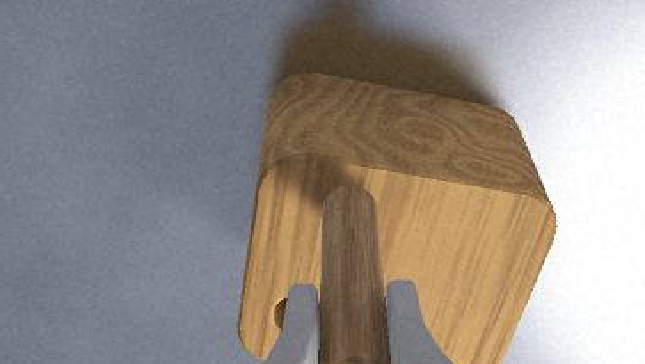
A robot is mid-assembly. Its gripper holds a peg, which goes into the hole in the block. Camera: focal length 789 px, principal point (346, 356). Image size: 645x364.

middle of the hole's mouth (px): (299, 318)
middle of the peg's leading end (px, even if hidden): (349, 208)
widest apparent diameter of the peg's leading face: 45 px
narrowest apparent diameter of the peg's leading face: 40 px
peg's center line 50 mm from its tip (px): (353, 340)
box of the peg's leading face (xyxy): [327, 187, 372, 228]
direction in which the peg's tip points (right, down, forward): [-0.01, -0.61, 0.79]
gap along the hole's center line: 1.1 mm
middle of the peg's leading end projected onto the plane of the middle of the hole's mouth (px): (349, 205)

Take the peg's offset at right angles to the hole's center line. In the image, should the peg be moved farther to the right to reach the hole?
No

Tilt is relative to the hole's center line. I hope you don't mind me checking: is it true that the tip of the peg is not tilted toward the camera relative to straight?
Yes

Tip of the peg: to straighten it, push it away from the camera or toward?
Toward

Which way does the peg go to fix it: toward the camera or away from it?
Away from the camera, 32.2 mm.

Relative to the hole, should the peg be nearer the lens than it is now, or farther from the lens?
Farther
